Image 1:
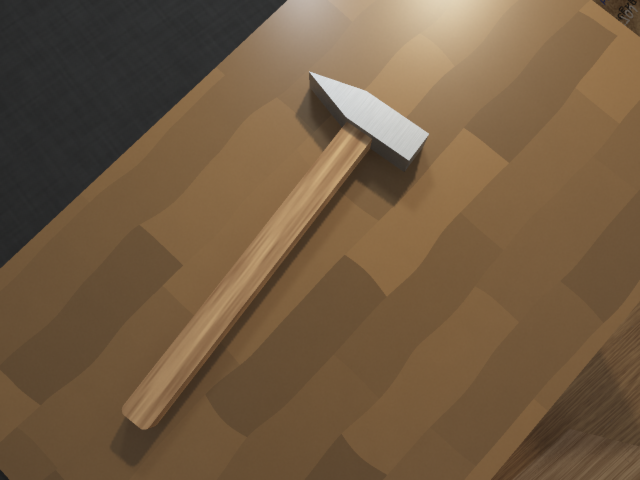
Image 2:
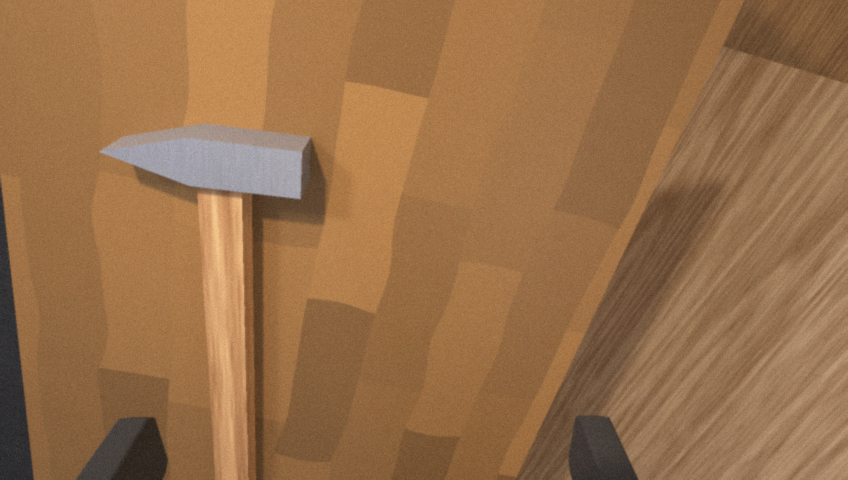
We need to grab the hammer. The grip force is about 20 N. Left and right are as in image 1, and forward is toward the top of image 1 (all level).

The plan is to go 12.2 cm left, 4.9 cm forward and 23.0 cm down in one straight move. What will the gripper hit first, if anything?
The hammer
